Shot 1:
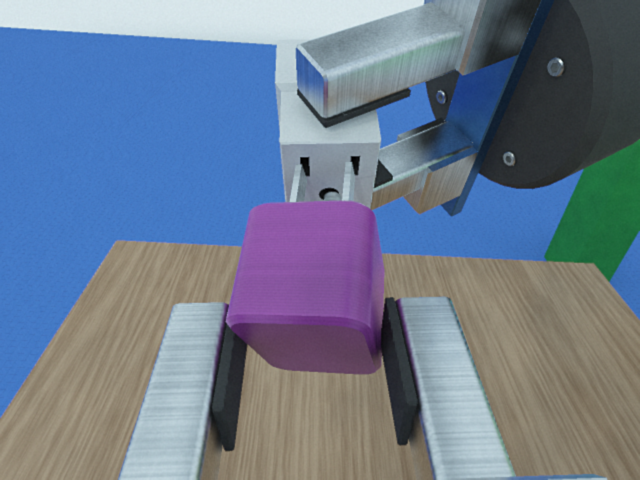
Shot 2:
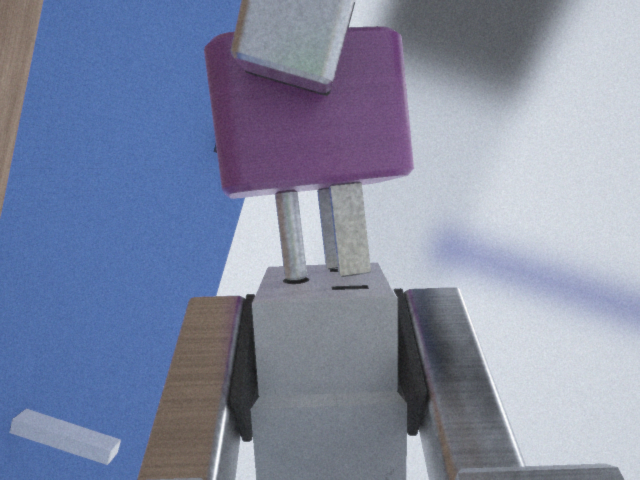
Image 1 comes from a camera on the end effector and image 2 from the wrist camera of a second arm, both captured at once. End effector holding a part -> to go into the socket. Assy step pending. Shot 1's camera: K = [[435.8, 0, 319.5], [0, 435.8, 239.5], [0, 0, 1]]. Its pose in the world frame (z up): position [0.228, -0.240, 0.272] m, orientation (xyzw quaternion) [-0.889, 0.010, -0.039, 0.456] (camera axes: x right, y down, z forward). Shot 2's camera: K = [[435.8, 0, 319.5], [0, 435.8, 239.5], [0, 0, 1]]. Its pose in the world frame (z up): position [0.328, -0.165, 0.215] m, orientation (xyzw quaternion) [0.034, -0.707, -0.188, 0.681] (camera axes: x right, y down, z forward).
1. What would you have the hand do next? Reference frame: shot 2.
Tilt the part's rear end 4° to the right and 8° nearer to the camera, pivoting on its leading end. Roll it 11° clockwise, as seen from its rear end. Then slide it straight in.
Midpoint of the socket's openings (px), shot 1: (329, 180)
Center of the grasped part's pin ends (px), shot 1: (329, 182)
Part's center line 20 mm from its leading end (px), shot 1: (321, 248)
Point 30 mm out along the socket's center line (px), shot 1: (335, 278)
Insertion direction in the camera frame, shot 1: [-0.03, -0.83, 0.56]
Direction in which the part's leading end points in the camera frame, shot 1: [0.10, -0.86, 0.50]
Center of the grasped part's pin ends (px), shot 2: (323, 274)
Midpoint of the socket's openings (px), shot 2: (323, 279)
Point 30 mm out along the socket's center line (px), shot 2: (318, 133)
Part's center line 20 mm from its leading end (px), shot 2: (312, 179)
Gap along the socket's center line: 1.0 mm
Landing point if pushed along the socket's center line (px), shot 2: (323, 279)
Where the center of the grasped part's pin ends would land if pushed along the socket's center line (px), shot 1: (329, 179)

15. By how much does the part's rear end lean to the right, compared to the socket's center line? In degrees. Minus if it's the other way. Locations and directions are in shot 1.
-8
